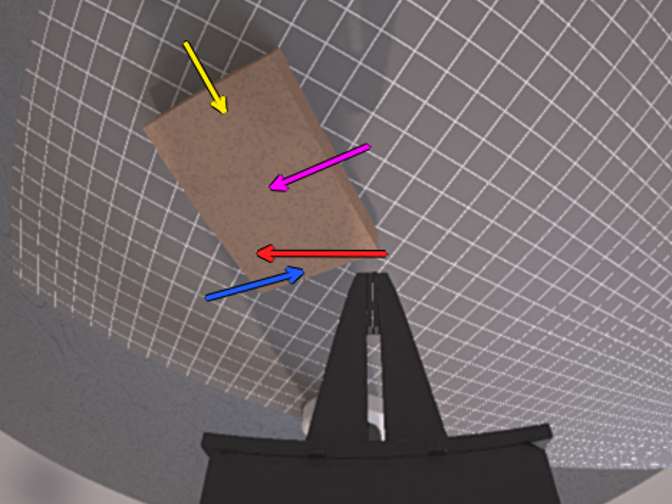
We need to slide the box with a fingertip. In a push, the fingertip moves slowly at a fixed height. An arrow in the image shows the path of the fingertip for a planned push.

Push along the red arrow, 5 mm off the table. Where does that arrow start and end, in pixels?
From (384, 253) to (259, 253)

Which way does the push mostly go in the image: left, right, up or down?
left

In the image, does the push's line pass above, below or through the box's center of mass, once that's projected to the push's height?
Below it

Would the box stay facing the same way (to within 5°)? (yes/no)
no
